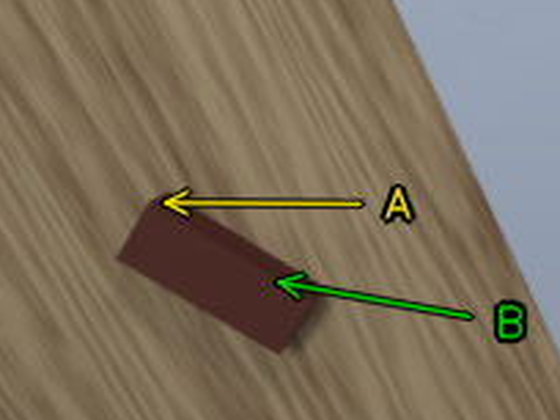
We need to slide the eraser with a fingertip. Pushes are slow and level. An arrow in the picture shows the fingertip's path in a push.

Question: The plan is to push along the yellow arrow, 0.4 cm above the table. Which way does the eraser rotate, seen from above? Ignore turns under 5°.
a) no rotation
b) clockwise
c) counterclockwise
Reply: c
